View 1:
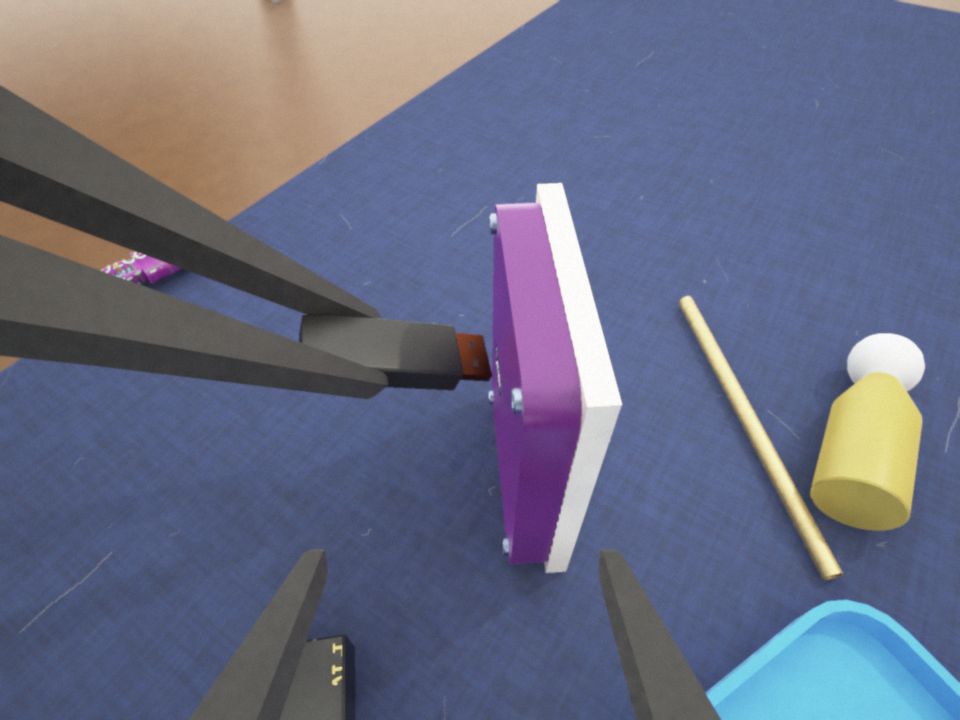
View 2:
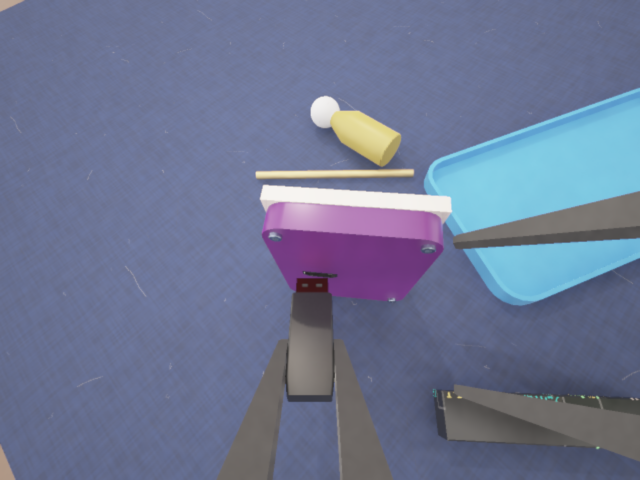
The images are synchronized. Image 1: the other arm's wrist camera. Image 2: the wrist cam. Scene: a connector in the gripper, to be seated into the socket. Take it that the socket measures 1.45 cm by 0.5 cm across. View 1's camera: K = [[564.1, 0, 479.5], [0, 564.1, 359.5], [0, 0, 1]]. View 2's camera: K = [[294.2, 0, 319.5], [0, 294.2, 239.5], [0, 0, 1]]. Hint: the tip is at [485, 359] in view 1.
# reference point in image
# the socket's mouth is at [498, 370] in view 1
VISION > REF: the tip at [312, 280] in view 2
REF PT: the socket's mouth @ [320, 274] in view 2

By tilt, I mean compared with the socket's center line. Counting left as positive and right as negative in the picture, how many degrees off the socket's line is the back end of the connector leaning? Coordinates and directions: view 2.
-5.0°
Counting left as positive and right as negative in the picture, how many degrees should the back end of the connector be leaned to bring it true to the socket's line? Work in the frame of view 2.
5.0°
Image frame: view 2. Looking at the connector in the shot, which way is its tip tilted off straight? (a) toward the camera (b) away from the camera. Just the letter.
b
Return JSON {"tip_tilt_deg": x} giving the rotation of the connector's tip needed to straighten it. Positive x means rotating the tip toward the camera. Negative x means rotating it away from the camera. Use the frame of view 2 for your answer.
{"tip_tilt_deg": 21.0}
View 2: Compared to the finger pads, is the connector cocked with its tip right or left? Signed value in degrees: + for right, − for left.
0.0
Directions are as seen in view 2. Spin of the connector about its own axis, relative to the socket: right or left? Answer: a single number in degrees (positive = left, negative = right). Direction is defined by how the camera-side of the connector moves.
-2.0
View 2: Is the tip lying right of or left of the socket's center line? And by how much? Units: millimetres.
left, 3 mm
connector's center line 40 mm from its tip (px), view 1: [337, 349]
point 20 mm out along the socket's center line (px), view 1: [425, 374]
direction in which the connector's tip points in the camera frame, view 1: [0.92, 0.06, 0.38]
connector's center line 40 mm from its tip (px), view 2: [310, 371]
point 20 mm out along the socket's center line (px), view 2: [315, 319]
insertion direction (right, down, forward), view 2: [0.11, -0.90, 0.41]
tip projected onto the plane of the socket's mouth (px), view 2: [313, 273]
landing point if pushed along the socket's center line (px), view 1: [497, 359]
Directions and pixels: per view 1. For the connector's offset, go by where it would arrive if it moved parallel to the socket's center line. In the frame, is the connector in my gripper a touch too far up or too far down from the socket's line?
up
